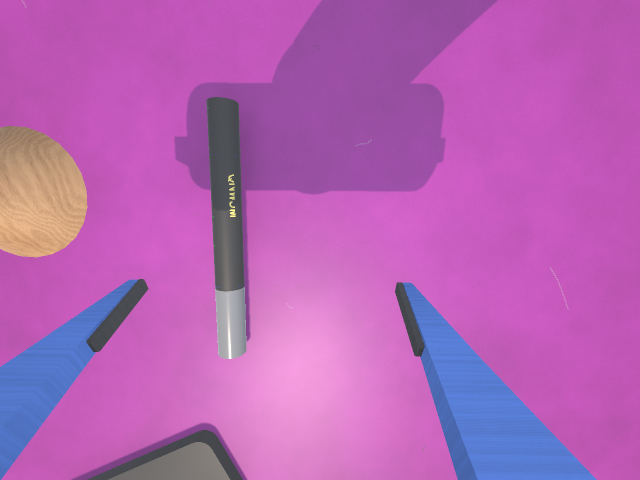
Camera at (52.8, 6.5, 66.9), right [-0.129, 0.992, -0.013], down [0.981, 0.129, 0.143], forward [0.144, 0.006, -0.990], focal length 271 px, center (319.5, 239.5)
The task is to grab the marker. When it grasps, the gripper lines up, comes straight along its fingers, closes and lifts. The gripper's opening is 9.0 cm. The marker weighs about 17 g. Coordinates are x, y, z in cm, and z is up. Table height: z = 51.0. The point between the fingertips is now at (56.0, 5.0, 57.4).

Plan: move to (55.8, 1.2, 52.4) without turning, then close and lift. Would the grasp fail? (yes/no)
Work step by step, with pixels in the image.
Open fingertips: (137, 243) and (302, 244)
Their height above the table: 1.4 cm
Way in: clear.
The fingers overlap it by 0.3 cm from their tips.
They meet a corner or a slope.
That's too steep for friction to hold.
Answer: yes
